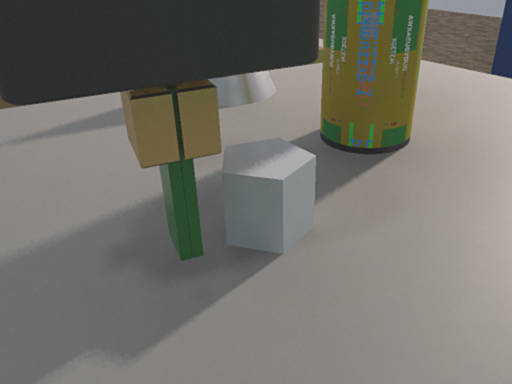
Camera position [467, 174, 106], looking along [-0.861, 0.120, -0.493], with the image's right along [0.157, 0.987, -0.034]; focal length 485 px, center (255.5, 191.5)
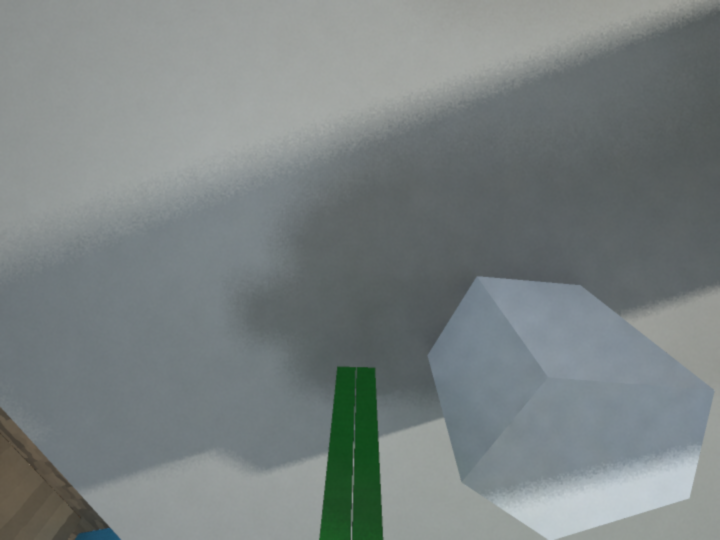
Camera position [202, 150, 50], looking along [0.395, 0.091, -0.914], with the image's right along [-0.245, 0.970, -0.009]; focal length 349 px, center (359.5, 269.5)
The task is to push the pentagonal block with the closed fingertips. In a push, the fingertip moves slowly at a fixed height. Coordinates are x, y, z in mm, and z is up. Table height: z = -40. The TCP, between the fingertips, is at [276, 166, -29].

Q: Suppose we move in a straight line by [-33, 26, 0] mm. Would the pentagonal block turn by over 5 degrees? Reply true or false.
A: true

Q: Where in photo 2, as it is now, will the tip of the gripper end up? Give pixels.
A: [480, 322]

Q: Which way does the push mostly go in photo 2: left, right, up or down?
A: right

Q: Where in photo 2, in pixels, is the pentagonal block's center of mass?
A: [541, 389]

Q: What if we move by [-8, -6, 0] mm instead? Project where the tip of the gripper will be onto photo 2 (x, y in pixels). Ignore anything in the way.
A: [340, 373]

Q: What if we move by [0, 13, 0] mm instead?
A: [398, 405]

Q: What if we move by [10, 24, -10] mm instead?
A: [418, 410]

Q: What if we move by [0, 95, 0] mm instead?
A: [644, 455]
